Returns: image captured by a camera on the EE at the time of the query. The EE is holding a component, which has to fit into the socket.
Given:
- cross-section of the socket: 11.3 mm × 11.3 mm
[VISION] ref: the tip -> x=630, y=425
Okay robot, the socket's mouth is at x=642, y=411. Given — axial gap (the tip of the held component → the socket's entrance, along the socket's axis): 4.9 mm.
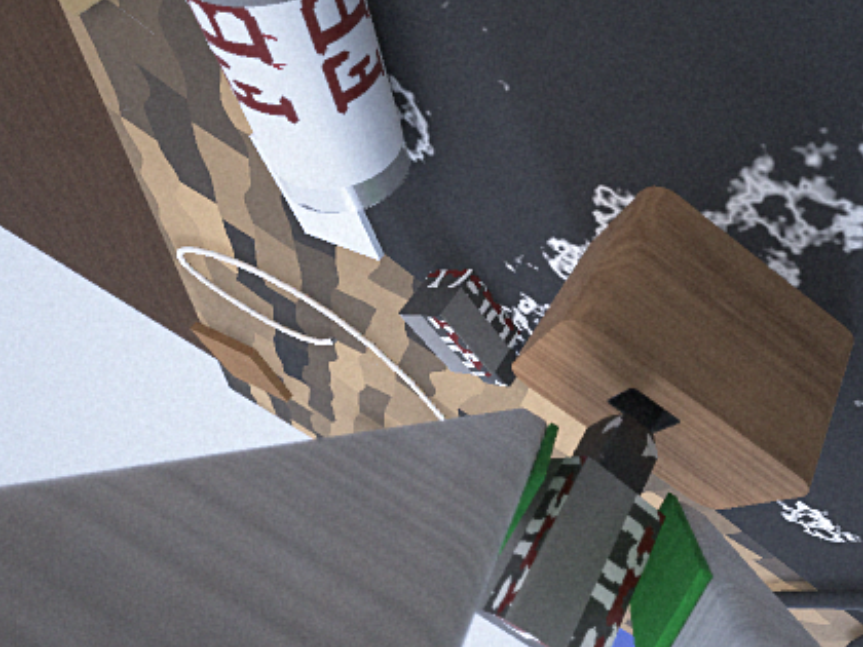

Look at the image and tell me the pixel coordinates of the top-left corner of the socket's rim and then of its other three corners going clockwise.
x=606, y=401, x=633, y=387, x=680, y=421, x=651, y=432

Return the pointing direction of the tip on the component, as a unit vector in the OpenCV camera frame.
[0.44, -0.75, 0.50]

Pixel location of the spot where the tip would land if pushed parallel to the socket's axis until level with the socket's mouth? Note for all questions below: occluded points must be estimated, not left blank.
x=640, y=404

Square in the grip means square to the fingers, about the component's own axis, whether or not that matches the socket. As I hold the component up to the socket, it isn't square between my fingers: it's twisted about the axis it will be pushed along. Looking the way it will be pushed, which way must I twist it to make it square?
Counterclockwise

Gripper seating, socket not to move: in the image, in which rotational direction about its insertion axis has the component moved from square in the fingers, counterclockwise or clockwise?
Clockwise

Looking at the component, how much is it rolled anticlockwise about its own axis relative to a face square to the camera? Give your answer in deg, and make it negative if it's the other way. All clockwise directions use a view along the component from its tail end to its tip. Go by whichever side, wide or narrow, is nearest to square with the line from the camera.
-30

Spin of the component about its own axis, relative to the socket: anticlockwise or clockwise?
clockwise

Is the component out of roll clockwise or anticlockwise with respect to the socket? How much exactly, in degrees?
clockwise, 10°

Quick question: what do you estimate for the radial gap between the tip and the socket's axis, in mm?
2 mm
